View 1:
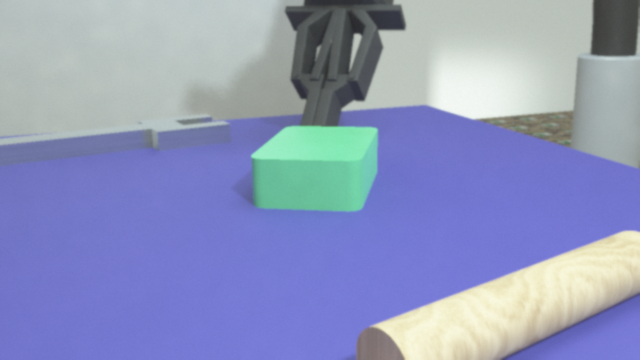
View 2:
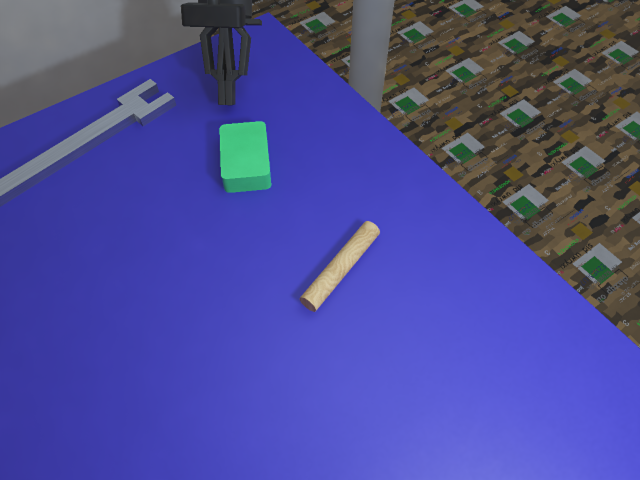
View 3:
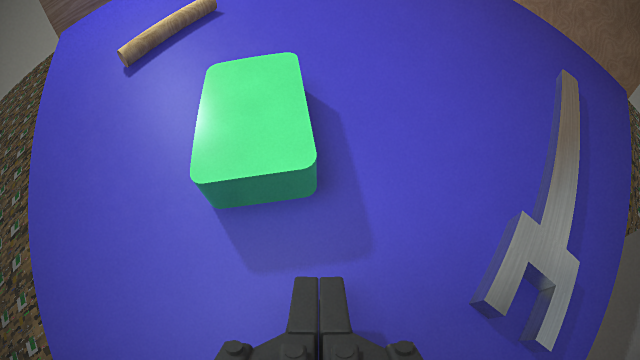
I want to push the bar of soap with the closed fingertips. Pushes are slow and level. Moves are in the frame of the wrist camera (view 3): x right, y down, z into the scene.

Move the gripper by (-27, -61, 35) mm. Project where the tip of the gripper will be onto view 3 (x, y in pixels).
(266, 155)

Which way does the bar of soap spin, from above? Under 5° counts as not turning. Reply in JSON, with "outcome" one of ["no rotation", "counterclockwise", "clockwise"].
{"outcome": "no rotation"}

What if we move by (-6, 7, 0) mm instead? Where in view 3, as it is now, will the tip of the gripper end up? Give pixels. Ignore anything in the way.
(304, 319)

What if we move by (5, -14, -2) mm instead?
(333, 273)

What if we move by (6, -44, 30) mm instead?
(332, 188)
